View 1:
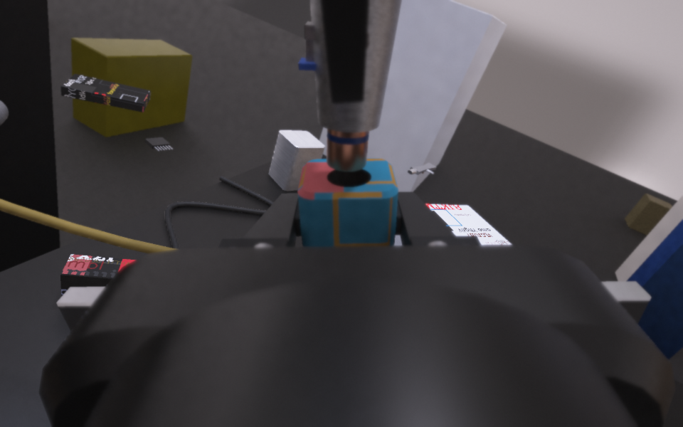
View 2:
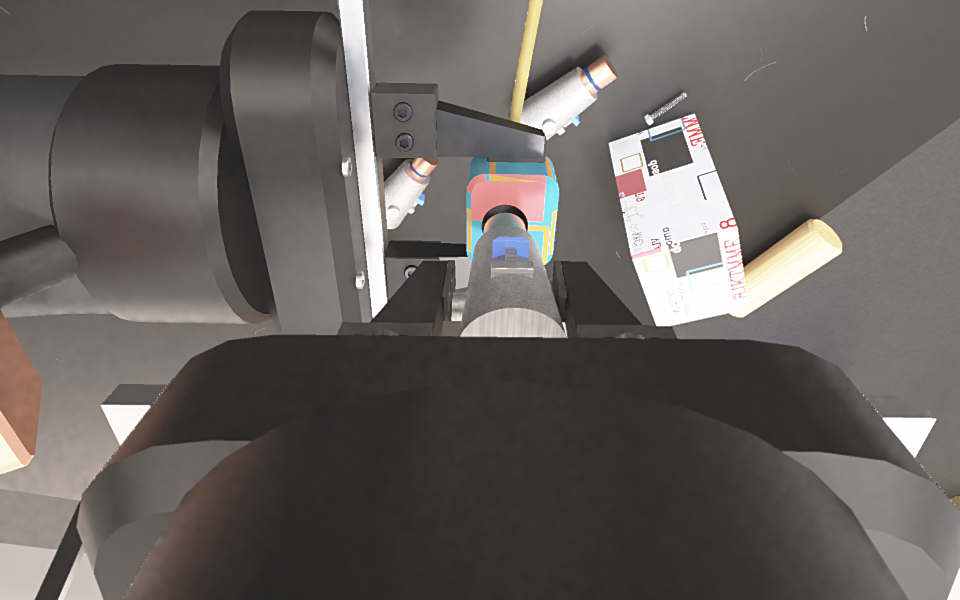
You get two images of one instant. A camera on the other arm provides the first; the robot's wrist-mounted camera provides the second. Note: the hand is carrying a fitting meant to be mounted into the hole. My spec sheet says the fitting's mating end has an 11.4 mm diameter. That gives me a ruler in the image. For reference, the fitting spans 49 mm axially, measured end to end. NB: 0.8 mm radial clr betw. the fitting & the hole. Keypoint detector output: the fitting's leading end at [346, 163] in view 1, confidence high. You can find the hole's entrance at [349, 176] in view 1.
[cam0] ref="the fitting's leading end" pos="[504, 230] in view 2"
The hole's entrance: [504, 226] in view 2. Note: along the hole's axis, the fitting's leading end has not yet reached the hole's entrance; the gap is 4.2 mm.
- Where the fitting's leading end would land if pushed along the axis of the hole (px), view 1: [346, 177]
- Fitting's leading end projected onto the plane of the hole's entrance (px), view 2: [504, 223]
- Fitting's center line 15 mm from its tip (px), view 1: [349, 111]
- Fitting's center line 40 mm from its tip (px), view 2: [510, 324]
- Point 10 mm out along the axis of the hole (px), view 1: [348, 144]
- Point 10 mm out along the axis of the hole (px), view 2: [505, 242]

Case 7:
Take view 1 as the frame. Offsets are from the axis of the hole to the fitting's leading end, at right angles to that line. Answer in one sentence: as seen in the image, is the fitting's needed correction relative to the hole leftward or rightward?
Its needed correction is rightward.

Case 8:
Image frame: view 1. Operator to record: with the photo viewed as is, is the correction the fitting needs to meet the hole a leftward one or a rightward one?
Rightward
